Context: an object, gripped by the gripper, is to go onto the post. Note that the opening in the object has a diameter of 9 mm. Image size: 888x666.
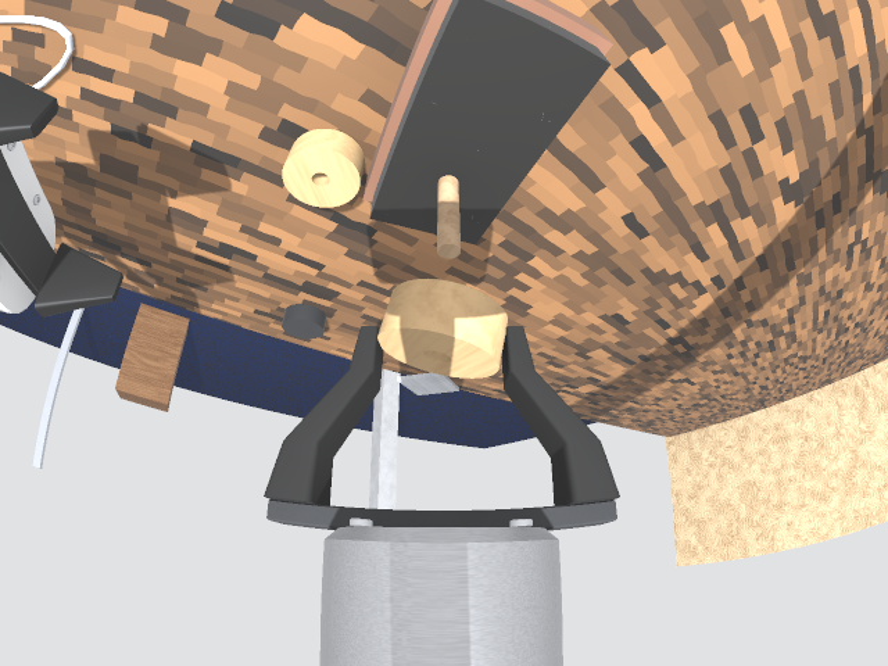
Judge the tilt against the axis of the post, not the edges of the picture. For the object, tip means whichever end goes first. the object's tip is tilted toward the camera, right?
yes
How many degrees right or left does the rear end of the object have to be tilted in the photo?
13.4° right.
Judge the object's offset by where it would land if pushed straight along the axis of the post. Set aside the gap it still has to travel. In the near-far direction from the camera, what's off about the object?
It's too far from the camera.
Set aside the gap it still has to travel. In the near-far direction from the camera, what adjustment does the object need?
Move it nearer the camera.
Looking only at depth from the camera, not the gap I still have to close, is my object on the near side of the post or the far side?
It's on the far side.
